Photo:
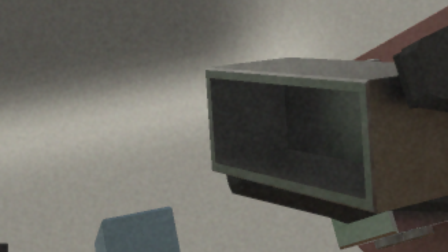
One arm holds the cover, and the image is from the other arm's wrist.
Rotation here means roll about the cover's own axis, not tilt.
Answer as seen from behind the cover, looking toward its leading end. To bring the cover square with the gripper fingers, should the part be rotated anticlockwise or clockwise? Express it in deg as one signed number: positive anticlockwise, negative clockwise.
-21
